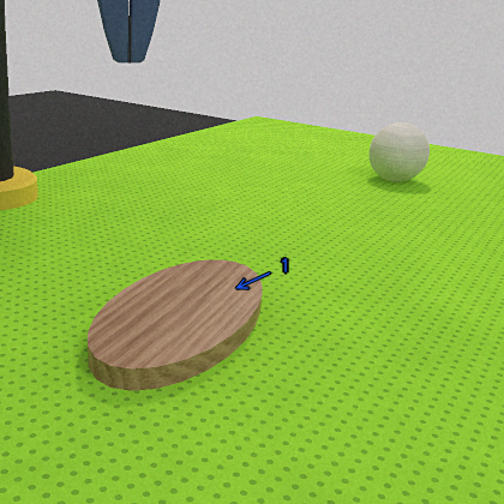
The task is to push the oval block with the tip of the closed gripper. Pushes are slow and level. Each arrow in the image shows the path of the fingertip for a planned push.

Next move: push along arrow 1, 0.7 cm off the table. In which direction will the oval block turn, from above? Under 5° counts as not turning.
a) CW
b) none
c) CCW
b

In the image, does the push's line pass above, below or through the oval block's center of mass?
Through it

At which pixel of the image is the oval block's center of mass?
[182, 314]

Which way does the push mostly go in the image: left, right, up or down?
left

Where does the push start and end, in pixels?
From [269, 273] to [237, 287]
